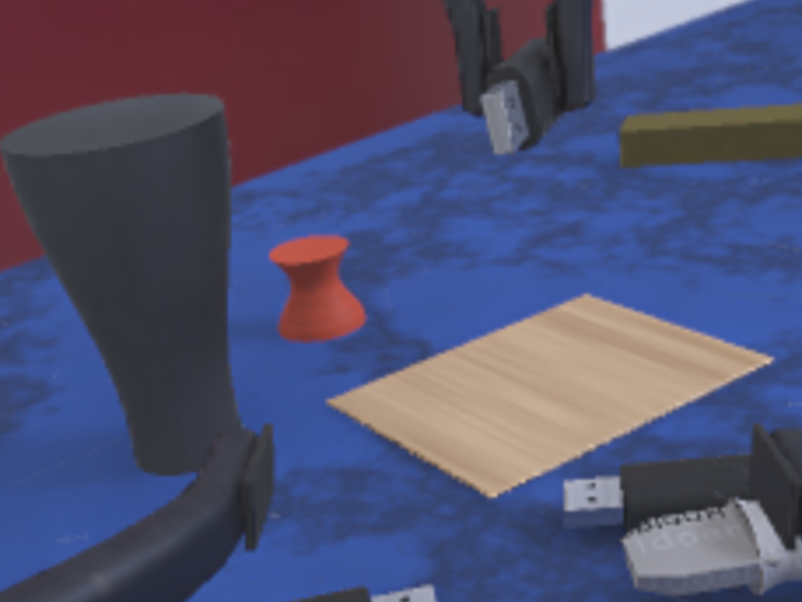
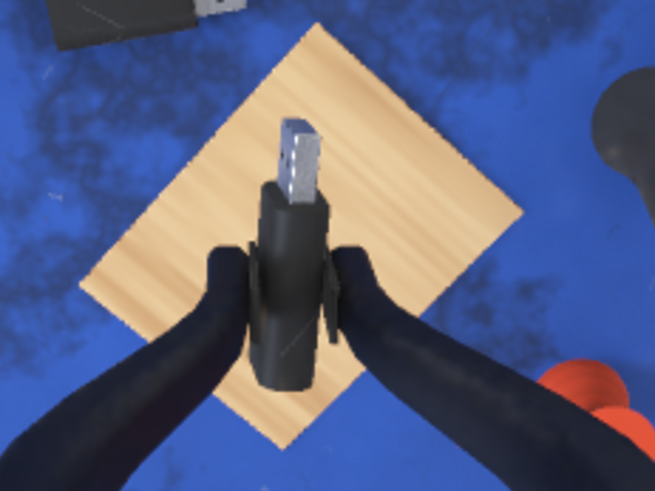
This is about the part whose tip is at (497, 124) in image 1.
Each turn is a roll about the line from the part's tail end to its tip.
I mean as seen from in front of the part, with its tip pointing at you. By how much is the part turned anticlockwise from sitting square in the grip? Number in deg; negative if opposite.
8
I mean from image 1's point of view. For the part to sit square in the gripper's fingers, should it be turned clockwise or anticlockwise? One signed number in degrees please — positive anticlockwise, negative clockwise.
-8
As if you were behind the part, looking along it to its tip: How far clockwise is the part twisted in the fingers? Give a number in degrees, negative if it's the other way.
8
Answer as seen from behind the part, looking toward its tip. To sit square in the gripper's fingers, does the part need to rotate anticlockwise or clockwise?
Anticlockwise
